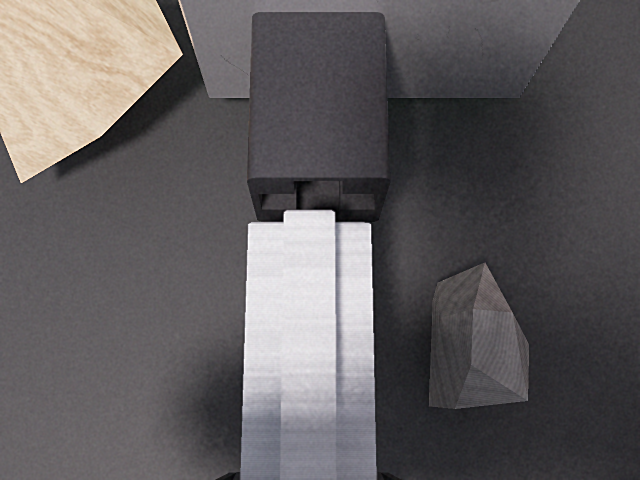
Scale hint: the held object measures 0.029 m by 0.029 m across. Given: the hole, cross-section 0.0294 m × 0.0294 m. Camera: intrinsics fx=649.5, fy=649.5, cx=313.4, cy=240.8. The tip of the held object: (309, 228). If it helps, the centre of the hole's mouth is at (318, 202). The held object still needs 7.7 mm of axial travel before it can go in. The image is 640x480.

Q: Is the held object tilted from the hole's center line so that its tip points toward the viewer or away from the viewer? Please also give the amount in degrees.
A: 0°
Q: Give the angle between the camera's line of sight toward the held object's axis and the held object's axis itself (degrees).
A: 73
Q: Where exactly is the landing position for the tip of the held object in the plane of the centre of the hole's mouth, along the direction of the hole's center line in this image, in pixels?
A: (309, 199)
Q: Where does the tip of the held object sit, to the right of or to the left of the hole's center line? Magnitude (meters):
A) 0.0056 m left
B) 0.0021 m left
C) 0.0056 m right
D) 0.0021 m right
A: B
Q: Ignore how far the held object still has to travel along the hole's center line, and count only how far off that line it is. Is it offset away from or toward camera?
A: Toward
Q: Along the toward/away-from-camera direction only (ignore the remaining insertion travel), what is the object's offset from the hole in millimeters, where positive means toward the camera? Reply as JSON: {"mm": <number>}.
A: {"mm": 2.1}
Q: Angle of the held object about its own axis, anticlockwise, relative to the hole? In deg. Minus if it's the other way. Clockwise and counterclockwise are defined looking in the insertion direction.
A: 0
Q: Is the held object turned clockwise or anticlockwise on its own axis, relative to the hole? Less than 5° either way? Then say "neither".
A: neither
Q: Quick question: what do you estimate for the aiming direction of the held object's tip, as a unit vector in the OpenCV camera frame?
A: [0.00, -0.96, 0.28]
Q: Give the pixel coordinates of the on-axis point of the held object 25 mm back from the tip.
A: (309, 330)
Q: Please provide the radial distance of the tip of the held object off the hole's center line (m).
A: 0.0030
